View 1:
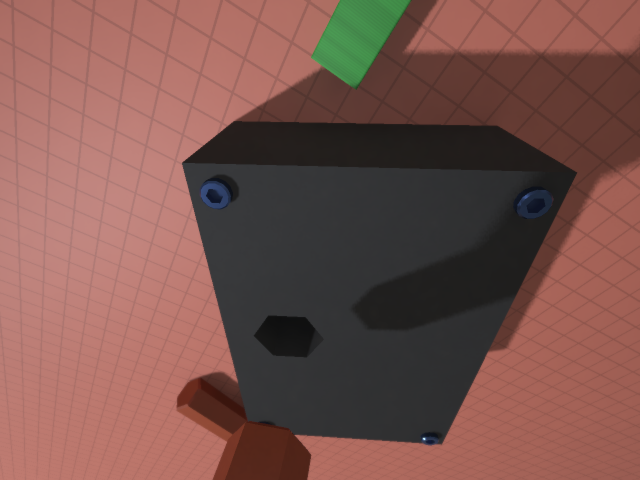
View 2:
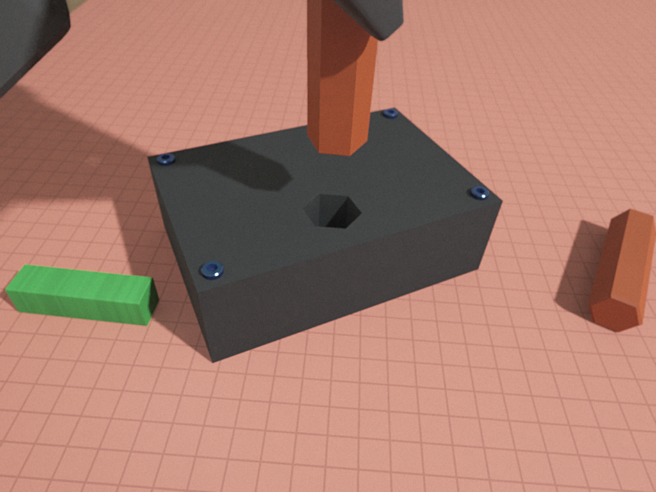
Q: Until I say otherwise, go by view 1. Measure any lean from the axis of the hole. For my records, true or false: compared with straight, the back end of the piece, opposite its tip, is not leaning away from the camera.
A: True

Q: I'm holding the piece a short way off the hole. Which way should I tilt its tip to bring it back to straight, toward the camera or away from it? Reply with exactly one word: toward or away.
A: toward

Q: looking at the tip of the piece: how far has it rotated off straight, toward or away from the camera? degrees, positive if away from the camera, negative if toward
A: +2°

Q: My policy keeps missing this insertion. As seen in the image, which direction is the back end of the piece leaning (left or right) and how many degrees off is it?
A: Left, 6 degrees

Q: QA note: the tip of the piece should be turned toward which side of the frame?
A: Left

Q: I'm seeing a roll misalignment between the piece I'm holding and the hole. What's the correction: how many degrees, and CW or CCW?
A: 2° CCW

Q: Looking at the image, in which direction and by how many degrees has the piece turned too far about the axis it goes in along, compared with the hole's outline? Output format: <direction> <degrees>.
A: clockwise 2

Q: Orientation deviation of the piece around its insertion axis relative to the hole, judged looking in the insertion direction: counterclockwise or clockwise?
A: clockwise
